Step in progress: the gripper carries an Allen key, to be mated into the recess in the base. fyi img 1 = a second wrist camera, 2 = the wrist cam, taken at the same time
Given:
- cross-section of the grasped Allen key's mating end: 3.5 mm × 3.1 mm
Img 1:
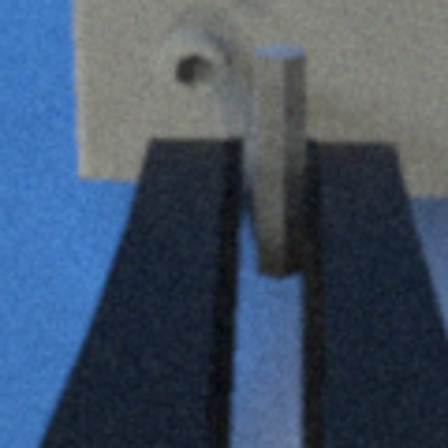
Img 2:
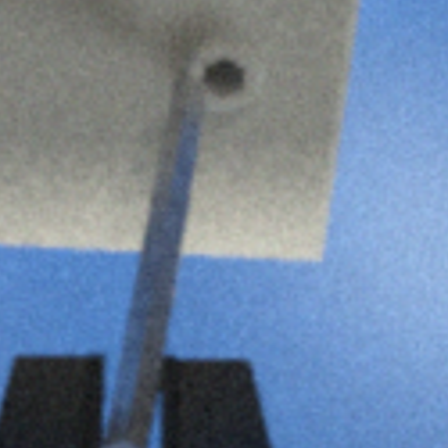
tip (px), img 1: [224, 80]
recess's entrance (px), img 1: [194, 71]
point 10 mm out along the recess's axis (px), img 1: [187, 136]
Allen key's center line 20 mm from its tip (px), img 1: [248, 152]
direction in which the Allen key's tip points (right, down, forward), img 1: [-0.14, -0.23, 0.96]
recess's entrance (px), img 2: [223, 78]
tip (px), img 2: [191, 88]
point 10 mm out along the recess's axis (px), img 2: [229, 131]
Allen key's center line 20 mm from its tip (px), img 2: [158, 269]
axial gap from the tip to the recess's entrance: 2 mm
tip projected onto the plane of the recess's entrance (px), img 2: [190, 80]
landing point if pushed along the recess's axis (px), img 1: [225, 69]
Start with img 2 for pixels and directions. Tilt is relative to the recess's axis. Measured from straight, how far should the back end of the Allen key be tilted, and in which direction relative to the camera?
18°, toward the camera
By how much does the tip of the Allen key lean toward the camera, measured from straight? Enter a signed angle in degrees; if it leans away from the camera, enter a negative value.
18°
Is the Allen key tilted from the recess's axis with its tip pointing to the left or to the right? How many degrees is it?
right, 10°
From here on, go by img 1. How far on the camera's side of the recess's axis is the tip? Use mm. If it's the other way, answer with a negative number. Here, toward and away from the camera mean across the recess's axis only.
1
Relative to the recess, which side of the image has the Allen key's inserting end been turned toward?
Left
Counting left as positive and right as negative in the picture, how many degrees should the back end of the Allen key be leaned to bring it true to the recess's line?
6°
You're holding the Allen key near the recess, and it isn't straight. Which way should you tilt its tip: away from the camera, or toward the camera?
toward
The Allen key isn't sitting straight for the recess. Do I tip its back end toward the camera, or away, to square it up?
Away
